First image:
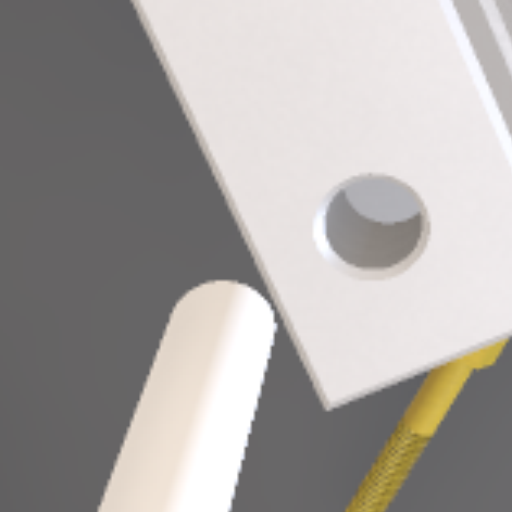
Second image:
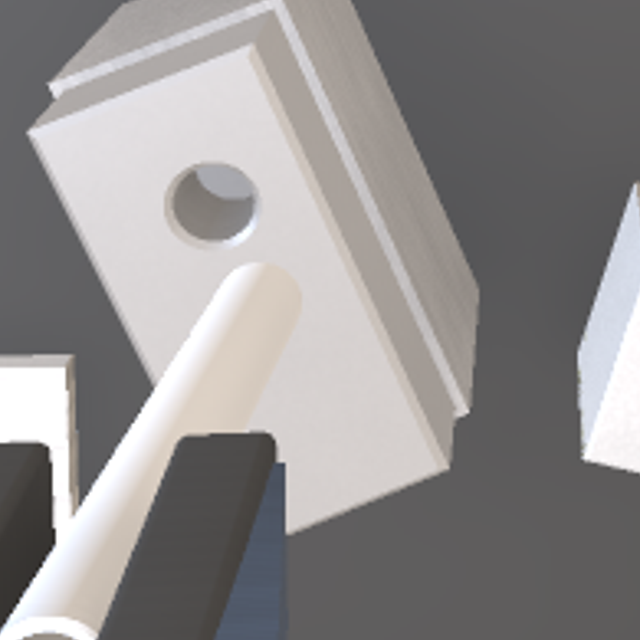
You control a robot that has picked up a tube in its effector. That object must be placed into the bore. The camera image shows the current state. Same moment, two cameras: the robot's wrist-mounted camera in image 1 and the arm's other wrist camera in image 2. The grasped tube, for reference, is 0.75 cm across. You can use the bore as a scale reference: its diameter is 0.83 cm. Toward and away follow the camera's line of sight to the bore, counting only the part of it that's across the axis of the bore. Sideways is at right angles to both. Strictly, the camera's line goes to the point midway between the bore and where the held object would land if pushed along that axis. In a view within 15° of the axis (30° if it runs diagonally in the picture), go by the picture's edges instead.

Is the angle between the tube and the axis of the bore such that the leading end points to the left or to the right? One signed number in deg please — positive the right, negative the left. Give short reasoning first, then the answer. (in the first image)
Leading end at (222, 327)
20 mm back along its center line: (176, 475)
If it were straight, that would be at (157, 459)
The difference has a component of 23.0 px to the right
At about 15.97 px/mm, that's 23.0 / 15.97 = 1.4 mm
Its back end leans asin(1.4 / 20) = 4° that way, so its leading end points to the left
Answer: -4

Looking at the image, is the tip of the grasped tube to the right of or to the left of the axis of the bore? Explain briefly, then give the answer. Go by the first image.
Leading end at (222, 327), bore at (372, 227)
Gap along the axis ≈ 20.9 mm
Pushed straight in, it lands at (273, 223)
Its miss has a component of 92.9 px to the left
Scale that way ≈ 11.92 px/mm
Offset = 92.9 / 11.92 = 7.8 mm
Answer: Left

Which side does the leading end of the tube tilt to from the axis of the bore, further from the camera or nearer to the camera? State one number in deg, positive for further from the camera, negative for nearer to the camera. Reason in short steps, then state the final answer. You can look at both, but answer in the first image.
Leading end at (222, 327)
20 mm back along its center line: (176, 475)
If it were straight, that would be at (157, 459)
The difference has a component of 9.9 px further from the camera
At about 14.73 px/mm, that's 9.9 / 14.73 = 0.7 mm
Its back end leans asin(0.7 / 20) = 2° that way, so its leading end points nearer to the camera
Answer: -2
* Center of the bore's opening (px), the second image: (212, 206)
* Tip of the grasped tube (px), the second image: (260, 302)
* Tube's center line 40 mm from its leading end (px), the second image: (120, 550)
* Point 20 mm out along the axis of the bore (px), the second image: (168, 295)
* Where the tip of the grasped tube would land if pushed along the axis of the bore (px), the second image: (294, 209)

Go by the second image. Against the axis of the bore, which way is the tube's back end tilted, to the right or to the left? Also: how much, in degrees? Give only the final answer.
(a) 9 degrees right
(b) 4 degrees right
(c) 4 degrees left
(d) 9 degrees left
c

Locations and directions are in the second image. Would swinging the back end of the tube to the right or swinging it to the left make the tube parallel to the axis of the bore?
Right
